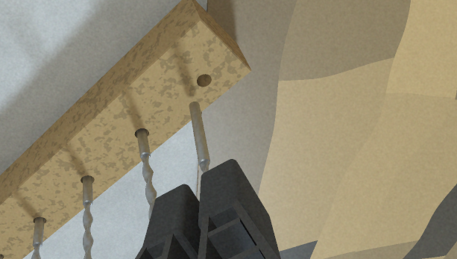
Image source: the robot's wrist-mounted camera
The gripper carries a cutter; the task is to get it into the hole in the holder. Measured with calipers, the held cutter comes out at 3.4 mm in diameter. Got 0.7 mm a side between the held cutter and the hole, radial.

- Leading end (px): [194, 104]
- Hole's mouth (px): [204, 80]
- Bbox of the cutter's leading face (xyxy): [188, 100, 199, 108]
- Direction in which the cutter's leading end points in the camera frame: [-0.14, -0.72, 0.68]
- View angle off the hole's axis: 36.7°
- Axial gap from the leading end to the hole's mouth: 2.6 mm
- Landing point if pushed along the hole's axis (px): [192, 99]
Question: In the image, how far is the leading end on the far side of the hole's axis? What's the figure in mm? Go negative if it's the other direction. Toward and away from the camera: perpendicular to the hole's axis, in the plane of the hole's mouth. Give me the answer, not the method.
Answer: 5.7
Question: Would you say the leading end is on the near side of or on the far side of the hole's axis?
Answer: Far side
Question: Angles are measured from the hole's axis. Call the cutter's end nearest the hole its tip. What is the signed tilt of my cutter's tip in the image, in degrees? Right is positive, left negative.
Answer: 5.2°
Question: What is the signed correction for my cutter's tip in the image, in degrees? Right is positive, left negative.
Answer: -5.2°
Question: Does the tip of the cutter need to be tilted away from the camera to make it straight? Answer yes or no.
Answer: yes
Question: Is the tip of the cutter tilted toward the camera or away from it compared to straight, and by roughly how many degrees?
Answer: Toward the camera, 1.9°
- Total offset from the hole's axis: 8.0 mm
